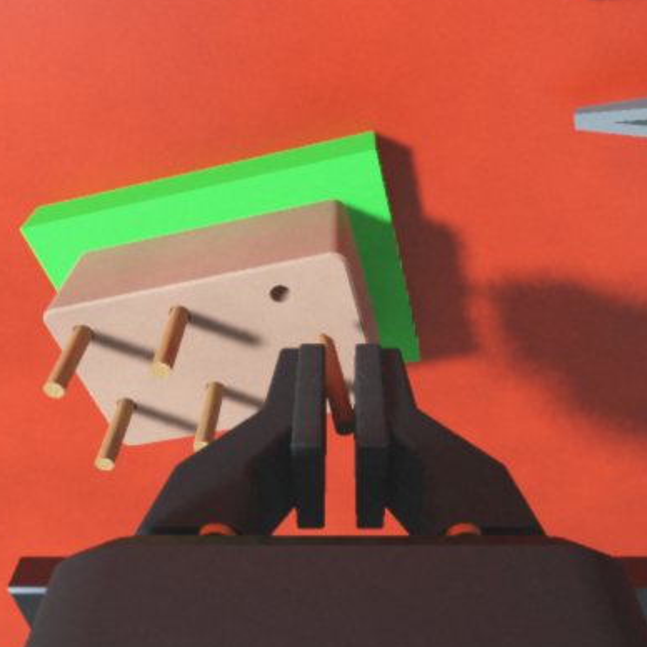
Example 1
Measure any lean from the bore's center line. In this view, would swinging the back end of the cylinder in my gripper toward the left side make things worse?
No
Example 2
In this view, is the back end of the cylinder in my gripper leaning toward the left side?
No
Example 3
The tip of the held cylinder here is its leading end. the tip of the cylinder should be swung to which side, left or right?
right
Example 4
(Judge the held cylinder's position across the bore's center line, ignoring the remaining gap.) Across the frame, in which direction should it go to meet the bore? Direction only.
left
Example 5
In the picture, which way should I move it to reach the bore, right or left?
left
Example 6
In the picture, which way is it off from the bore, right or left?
right
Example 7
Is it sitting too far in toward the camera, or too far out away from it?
Too far out away from it
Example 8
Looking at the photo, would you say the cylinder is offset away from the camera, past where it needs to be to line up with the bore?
Yes
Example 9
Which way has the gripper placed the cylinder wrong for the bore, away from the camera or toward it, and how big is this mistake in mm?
Away from the camera, 4.3 mm.
